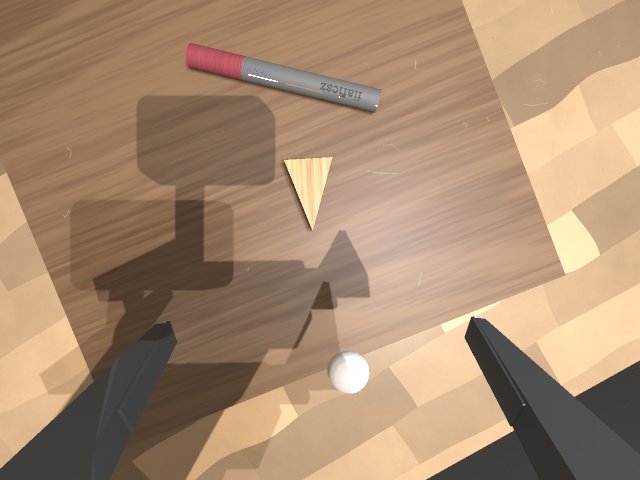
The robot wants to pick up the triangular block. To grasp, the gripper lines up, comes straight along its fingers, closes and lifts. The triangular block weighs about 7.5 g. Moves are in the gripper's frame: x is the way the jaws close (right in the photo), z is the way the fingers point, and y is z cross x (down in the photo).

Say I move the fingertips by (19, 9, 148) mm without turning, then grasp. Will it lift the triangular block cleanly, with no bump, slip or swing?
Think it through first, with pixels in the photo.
Open fingertips: (282, 183) and (407, 182)
Their height above the table: 7 mm
Way in: clear.
The fingers overlap it by 11 mm from their tips.
Width at the pads: 28 mm
Once gripped, the pads press on it about 20° from head-on.
Weight: about 7.5 g
Center of mass: (310, 184)
The pads can hold that.
Answer: Yes.

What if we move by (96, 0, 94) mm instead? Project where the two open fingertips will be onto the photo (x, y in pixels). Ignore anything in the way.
(406, 202) and (566, 200)

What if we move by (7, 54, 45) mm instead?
(247, 336) and (421, 333)
